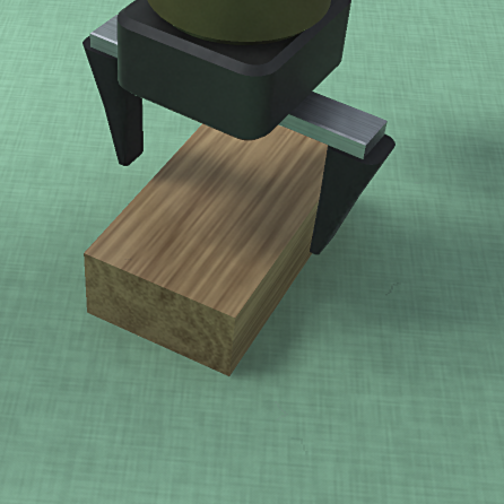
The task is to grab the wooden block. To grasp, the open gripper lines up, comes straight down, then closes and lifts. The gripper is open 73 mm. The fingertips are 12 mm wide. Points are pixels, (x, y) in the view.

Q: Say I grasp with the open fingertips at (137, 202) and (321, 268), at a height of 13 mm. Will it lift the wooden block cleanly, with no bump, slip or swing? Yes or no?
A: Yes
